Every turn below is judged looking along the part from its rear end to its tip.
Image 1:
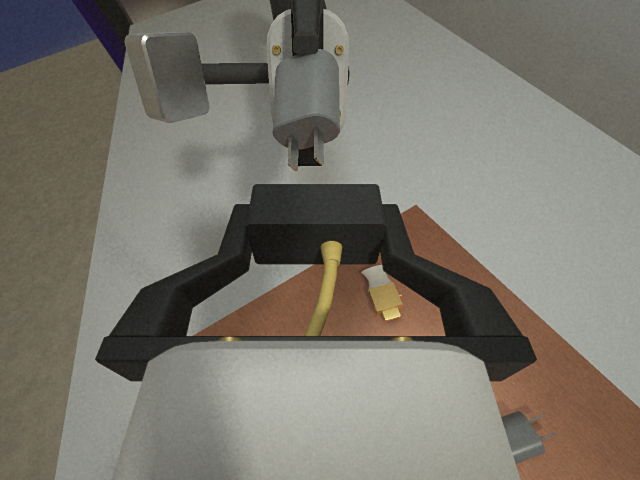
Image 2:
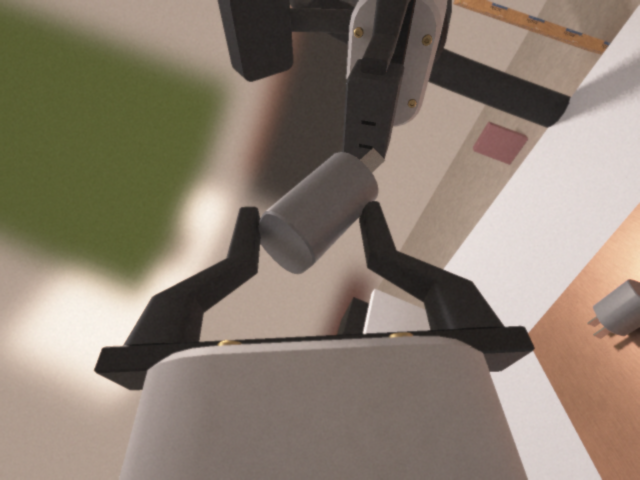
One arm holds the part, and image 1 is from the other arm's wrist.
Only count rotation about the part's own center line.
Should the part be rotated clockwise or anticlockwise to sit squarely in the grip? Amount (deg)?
anticlockwise, 26°
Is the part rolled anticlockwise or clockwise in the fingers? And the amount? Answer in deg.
clockwise, 26°
